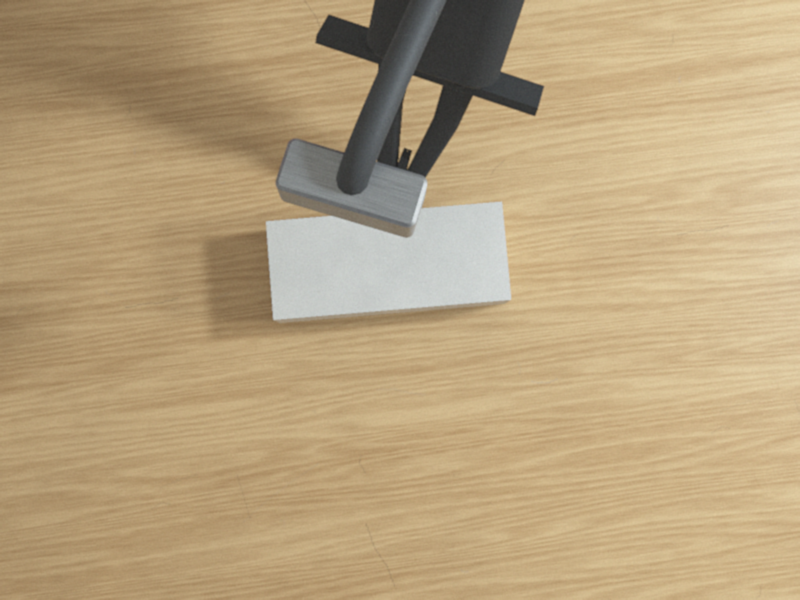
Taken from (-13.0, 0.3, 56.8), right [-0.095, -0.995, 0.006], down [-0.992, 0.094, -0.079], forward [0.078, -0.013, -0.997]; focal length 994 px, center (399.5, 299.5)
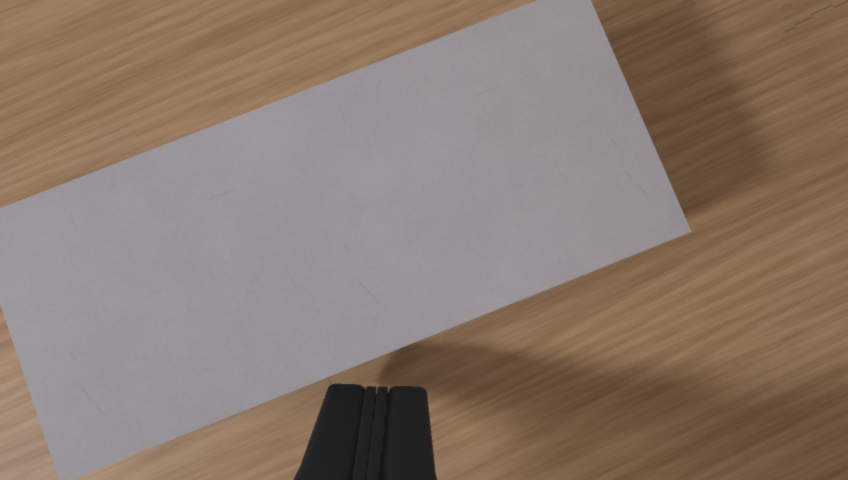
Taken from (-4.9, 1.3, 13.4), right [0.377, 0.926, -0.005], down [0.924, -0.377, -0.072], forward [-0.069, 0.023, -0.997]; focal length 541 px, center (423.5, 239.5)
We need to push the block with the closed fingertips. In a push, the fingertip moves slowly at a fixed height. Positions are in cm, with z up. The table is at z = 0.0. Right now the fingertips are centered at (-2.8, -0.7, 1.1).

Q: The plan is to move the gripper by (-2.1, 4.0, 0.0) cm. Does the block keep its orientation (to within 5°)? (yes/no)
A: no

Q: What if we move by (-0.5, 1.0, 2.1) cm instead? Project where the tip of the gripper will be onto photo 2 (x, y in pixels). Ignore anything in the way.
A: (408, 377)

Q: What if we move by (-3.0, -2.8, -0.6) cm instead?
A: (222, 321)
